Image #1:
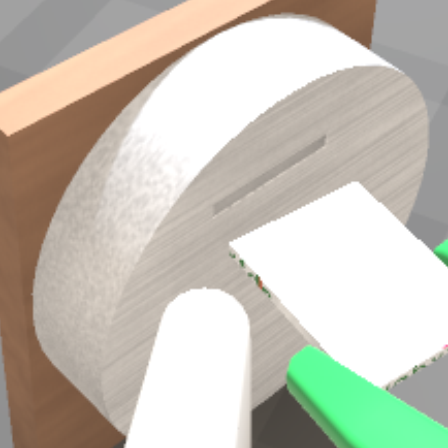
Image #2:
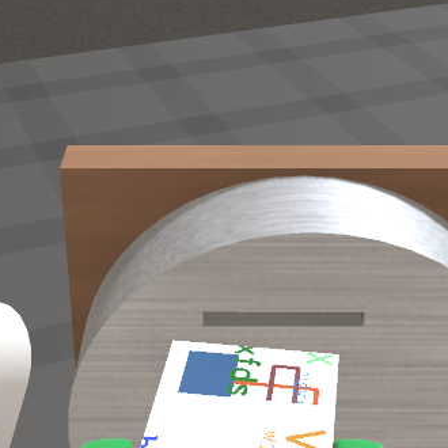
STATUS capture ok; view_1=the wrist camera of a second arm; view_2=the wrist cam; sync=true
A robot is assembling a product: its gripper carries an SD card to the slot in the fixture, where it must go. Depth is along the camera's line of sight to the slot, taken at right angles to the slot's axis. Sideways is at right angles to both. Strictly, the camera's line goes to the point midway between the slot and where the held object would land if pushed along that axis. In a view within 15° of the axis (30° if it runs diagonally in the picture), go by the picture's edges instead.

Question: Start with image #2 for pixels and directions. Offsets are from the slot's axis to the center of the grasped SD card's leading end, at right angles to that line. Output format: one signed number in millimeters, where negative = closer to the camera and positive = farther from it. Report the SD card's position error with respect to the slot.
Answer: -1

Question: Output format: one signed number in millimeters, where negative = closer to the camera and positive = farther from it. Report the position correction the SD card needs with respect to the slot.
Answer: 1

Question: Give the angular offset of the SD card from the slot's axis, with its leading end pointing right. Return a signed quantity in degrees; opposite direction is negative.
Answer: 8
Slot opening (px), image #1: [272, 174]
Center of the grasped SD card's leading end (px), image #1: [293, 215]
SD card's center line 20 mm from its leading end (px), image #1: [377, 301]
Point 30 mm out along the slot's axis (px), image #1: [414, 283]
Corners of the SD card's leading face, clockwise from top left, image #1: [228, 242], [355, 180], [354, 189], [228, 252]
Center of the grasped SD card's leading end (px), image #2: [255, 352]
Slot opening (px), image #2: [283, 320]
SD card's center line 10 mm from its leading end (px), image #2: [246, 398]
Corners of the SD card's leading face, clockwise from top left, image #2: [173, 339], [338, 353], [338, 365], [173, 351]
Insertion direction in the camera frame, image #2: [0.00, -0.42, 0.91]
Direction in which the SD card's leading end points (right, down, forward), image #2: [0.14, -0.42, 0.90]
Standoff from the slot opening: 9 mm
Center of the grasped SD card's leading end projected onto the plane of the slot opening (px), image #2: [254, 314]
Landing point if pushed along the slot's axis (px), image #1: [251, 182]

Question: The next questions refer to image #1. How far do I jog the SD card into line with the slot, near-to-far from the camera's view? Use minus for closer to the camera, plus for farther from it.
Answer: +4 mm

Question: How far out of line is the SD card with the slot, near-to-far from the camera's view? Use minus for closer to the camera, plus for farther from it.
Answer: -4 mm
